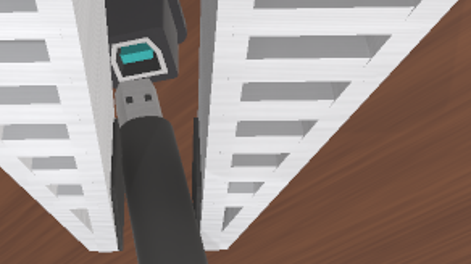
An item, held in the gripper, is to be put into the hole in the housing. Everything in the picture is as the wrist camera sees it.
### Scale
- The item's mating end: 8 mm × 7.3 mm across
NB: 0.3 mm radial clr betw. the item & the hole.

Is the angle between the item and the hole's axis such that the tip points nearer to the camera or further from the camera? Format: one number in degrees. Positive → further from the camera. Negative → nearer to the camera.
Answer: 3
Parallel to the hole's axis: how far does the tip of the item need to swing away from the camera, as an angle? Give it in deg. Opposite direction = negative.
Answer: -3
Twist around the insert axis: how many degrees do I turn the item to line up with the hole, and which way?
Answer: 14°, counterclockwise
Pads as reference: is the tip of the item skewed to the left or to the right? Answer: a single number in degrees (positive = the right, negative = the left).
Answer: -10
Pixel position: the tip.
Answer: [135, 93]
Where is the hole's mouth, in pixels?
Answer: [136, 59]
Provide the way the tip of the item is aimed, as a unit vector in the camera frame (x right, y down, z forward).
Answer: [-0.18, -0.75, 0.63]
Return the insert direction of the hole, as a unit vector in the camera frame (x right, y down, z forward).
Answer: [0.00, -0.79, 0.61]
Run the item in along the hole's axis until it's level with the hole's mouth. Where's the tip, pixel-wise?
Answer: [136, 59]
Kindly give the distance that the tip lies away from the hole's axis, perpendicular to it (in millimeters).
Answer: 0.1 mm
